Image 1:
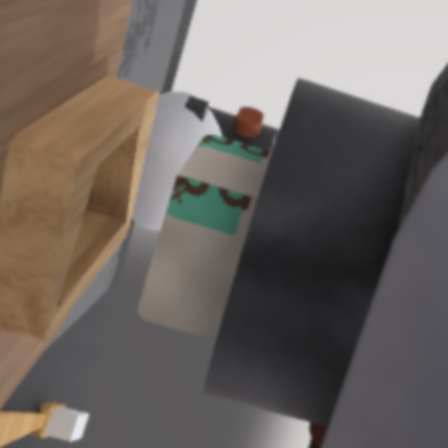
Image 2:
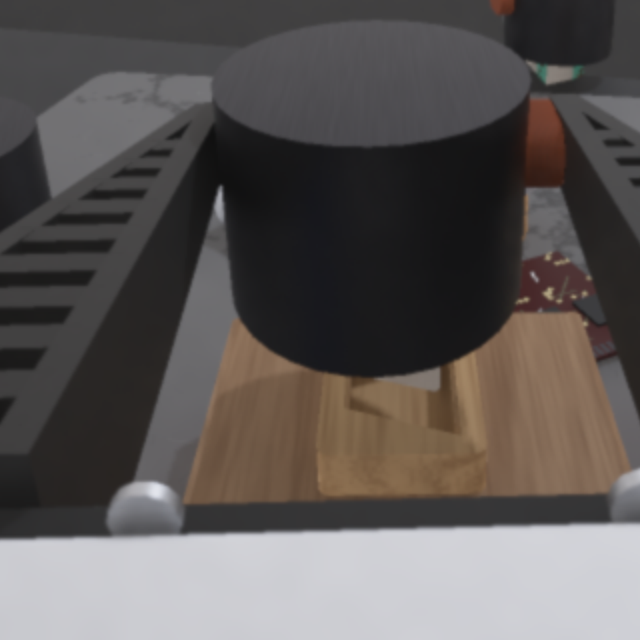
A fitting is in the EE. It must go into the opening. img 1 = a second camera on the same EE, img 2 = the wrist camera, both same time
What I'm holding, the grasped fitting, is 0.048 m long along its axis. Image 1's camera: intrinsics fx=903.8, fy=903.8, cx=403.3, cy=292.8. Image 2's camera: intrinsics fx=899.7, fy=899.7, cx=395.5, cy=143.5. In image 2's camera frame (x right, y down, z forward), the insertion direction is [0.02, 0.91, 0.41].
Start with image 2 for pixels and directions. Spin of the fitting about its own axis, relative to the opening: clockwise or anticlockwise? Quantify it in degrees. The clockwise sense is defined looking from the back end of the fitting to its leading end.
0.7° anticlockwise
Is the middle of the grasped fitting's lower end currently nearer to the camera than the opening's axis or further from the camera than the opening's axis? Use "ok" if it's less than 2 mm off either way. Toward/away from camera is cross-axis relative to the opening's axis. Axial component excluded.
Nearer
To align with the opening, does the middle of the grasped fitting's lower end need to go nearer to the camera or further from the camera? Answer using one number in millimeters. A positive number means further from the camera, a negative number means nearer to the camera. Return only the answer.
4
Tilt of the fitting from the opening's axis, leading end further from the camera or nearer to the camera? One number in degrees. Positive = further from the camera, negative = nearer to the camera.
-0.6
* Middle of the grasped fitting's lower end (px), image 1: (177, 209)
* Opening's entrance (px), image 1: (107, 203)
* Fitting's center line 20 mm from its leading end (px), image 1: (303, 247)
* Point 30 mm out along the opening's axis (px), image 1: (293, 258)
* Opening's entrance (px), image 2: (400, 364)
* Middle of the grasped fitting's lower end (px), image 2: (378, 327)
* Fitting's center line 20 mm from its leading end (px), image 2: (375, 227)
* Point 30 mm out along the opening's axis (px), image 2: (397, 222)
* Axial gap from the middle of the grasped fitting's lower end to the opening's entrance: 11 mm
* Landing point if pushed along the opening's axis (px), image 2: (379, 377)
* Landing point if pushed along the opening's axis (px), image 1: (105, 188)
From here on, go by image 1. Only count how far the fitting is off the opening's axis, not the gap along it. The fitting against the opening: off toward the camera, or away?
toward the camera
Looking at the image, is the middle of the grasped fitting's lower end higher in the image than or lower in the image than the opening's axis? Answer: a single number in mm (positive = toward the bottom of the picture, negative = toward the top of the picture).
-2
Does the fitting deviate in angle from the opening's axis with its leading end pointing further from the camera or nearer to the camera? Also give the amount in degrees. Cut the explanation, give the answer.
0.6° nearer
